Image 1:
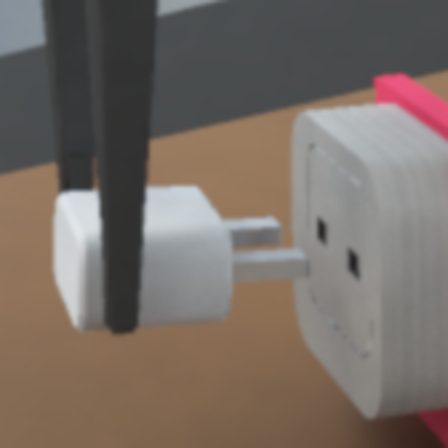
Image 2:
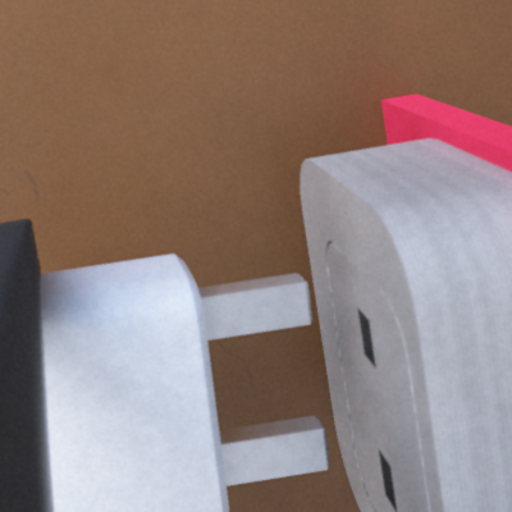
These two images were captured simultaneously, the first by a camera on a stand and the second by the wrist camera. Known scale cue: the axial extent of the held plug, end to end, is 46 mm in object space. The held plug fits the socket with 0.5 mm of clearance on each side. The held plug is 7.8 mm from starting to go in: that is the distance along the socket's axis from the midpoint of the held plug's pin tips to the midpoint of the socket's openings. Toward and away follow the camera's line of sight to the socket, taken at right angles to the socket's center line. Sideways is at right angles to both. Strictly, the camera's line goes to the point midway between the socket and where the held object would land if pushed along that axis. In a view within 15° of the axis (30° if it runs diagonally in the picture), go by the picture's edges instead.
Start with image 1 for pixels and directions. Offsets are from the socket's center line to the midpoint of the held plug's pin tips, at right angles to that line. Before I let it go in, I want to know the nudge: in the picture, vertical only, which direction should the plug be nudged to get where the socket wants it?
Down

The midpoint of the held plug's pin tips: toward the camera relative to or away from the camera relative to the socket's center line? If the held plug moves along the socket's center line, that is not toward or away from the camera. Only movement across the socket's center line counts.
Away

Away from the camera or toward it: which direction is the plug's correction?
Toward the camera.

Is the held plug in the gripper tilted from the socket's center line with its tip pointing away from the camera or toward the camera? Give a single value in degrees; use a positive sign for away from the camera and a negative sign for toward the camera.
-1

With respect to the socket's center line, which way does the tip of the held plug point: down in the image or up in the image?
Down

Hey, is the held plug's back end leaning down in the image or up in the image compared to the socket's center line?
Up
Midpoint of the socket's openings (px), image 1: [337, 247]
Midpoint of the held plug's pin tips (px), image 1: [291, 246]
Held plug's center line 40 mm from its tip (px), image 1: [98, 258]
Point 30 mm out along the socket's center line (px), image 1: [194, 264]
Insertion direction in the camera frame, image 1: [0.94, -0.04, 0.33]
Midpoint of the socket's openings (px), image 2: [377, 409]
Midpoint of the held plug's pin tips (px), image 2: [315, 370]
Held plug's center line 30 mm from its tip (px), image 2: [113, 401]
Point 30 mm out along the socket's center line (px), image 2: [174, 443]
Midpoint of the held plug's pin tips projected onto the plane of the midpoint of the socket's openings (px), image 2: [368, 361]
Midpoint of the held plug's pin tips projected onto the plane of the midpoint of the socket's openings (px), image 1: [327, 242]

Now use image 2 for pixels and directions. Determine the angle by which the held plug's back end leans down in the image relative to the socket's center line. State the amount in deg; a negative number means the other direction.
-1

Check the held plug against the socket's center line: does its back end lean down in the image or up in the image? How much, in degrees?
Up, 1 deg
